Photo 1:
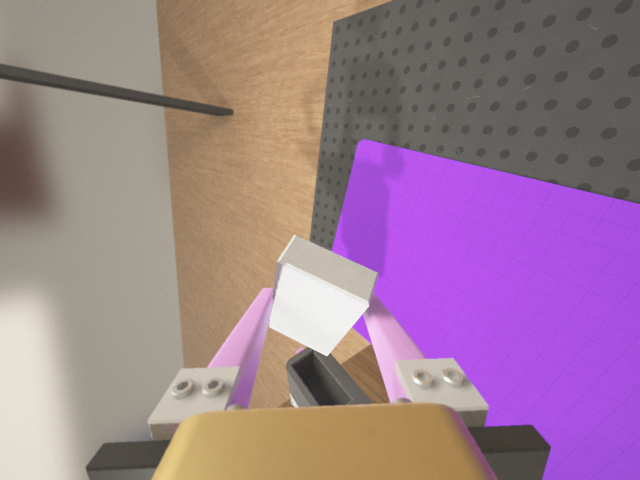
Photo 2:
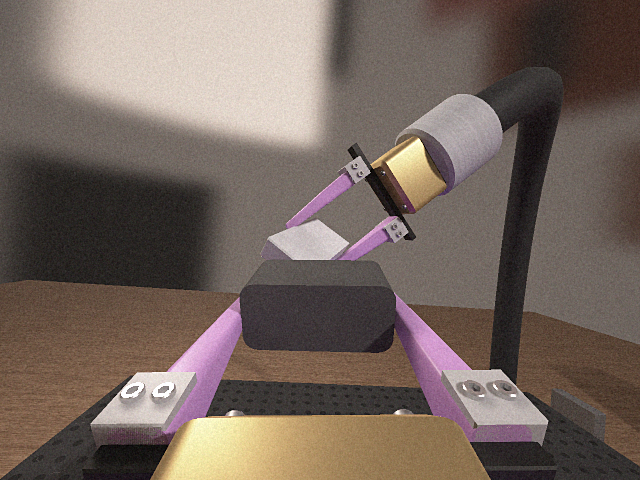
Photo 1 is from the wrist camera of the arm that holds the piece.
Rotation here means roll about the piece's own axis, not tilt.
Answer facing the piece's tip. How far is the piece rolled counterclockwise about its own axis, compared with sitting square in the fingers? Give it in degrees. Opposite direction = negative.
+25
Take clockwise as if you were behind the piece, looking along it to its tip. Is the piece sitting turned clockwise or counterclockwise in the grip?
clockwise
